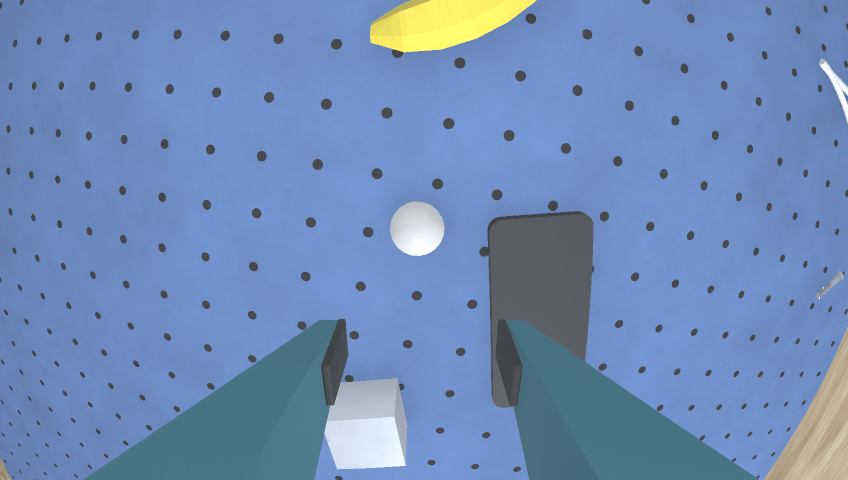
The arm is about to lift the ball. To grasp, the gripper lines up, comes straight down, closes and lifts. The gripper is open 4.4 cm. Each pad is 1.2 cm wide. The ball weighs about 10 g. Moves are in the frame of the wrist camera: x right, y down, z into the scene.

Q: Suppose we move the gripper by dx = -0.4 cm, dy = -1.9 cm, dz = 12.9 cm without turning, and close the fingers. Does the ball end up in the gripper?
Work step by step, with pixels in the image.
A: Open fingertips: (378, 256) and (453, 256)
Their height above the table: 2.0 cm
Way in: clear.
The fingers overlap it by 0.8 cm from their tips.
They meet a corner or a slope.
That's too steep for friction to hold.
Answer: No

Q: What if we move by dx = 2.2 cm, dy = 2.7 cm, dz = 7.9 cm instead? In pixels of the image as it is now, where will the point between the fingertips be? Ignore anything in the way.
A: (467, 355)

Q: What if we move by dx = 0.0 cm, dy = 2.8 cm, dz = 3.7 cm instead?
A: (422, 385)

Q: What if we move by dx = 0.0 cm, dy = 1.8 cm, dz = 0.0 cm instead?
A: (421, 395)

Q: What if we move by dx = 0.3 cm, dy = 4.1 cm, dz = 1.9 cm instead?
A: (430, 435)
